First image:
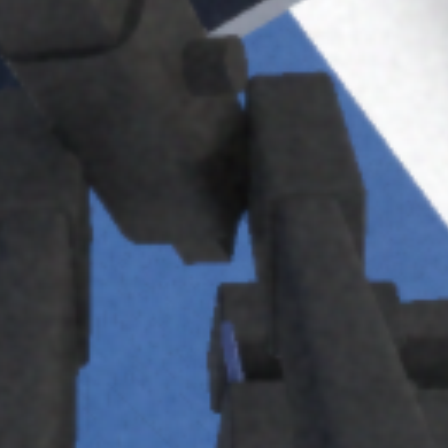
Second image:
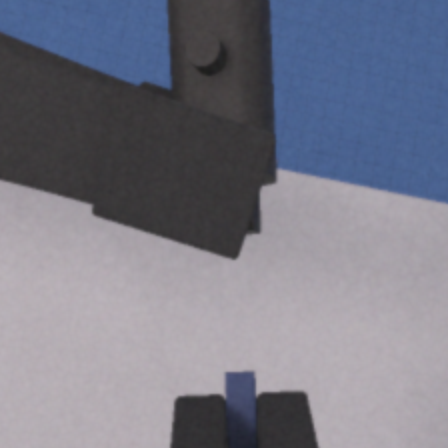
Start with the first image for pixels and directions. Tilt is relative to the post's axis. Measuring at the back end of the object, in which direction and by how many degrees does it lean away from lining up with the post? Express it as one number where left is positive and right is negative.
+12°

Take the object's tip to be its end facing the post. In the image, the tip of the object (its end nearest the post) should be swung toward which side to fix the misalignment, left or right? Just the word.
left

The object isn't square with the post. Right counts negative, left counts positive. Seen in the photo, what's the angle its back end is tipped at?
12°

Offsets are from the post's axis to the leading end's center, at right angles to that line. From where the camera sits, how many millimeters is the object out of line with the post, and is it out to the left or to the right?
1.5 mm, to the right

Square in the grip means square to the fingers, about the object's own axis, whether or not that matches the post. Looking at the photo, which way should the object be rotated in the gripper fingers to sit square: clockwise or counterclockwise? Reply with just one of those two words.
counterclockwise

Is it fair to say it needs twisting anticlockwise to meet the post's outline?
Yes

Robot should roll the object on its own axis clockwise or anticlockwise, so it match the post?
anticlockwise

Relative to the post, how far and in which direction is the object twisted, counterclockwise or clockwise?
It's twisted 15° clockwise.

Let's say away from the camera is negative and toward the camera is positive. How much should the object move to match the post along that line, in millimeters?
-1.0 mm
